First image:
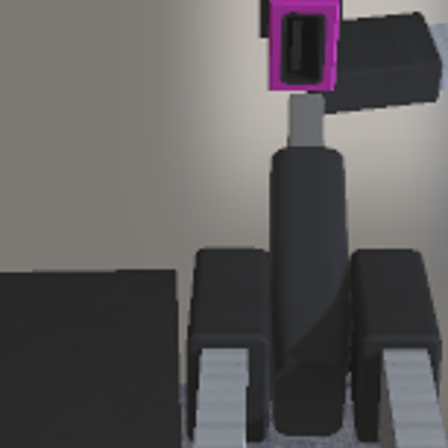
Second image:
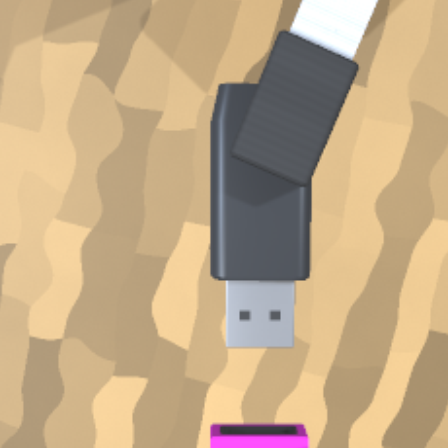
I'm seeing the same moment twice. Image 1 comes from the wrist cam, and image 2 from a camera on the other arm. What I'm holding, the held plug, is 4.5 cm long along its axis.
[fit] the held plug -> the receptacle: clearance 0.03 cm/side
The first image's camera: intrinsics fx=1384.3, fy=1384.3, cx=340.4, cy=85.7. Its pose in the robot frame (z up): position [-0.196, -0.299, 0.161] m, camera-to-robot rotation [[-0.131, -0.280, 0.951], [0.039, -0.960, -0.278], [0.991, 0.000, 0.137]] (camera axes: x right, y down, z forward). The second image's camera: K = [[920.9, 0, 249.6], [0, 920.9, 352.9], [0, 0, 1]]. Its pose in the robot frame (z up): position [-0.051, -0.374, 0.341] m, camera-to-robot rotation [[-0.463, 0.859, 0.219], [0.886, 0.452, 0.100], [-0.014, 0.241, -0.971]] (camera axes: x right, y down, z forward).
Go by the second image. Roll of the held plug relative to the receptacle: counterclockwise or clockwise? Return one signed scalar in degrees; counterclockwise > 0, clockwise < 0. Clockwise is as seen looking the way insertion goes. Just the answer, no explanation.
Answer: 0.0
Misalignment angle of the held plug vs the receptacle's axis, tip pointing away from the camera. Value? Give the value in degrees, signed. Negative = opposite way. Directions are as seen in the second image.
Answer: 0.0
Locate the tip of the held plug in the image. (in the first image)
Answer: (304, 124)
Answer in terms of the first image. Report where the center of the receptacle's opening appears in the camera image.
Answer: (303, 49)
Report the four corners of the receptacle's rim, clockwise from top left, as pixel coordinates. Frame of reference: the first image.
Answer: (286, 16), (322, 16), (318, 81), (284, 80)
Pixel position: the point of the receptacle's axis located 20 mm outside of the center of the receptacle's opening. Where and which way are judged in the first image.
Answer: (305, 148)
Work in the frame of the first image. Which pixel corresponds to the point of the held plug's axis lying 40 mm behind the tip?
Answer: (309, 367)
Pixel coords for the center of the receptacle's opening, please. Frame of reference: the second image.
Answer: (258, 430)
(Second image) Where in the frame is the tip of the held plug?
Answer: (259, 345)
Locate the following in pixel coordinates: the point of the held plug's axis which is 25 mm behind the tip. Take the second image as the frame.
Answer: (260, 203)
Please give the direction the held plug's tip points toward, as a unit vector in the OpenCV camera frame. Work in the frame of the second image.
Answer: [-0.01, 0.98, 0.18]
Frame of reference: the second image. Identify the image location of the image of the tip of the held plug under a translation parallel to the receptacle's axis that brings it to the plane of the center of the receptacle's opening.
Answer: (258, 430)
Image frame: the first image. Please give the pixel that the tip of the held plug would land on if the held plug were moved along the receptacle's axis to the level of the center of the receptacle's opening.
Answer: (303, 49)
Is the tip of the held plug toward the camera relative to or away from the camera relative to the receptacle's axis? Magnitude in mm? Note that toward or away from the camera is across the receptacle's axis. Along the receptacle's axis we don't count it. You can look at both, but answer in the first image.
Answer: 0 mm
